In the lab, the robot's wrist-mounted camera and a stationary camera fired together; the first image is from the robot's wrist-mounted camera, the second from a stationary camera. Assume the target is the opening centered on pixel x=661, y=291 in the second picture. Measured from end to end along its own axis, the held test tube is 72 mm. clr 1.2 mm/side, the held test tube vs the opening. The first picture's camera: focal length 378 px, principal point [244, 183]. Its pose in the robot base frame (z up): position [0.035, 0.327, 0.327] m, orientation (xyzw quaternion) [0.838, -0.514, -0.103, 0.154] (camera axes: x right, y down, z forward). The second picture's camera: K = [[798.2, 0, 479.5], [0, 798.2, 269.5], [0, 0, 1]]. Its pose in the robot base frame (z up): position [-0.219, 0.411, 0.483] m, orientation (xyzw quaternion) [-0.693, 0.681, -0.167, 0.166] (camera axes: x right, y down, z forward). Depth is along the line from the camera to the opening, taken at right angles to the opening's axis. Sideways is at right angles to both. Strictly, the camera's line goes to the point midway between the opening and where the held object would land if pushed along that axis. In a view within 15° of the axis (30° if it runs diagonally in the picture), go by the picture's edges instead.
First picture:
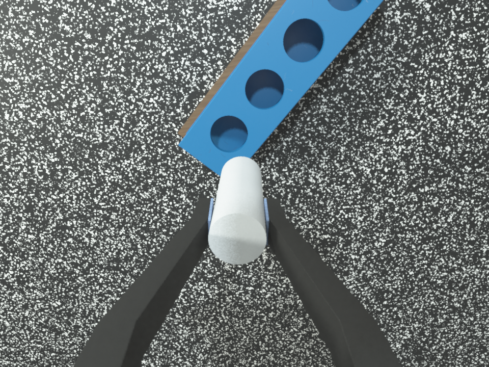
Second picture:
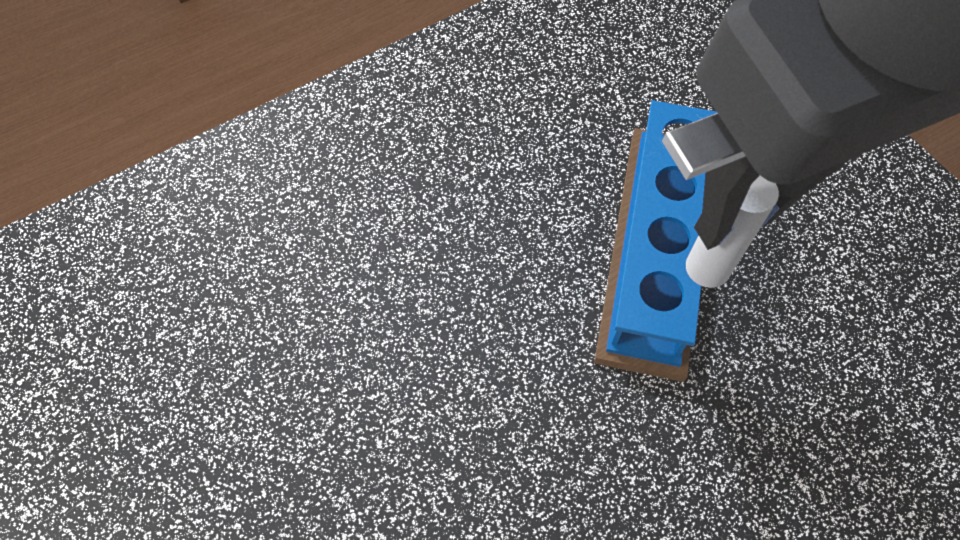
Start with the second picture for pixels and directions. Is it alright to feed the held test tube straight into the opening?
No. Move the held test tube 16 mm to the left. Then guide it straight in.
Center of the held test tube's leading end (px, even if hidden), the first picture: [241, 175]
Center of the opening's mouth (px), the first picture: [229, 134]
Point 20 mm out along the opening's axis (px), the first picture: [227, 142]
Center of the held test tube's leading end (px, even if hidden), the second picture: [707, 268]
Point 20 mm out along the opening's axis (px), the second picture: [669, 274]
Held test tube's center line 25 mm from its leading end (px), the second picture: [721, 244]
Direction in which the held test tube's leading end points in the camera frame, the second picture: [0.00, 0.46, 0.89]
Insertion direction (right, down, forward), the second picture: [0.00, 0.46, 0.89]
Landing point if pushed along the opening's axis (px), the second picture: [687, 303]
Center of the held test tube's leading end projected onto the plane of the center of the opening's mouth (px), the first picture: [242, 153]
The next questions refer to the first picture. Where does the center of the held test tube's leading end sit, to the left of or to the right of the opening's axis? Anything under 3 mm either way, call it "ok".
Right
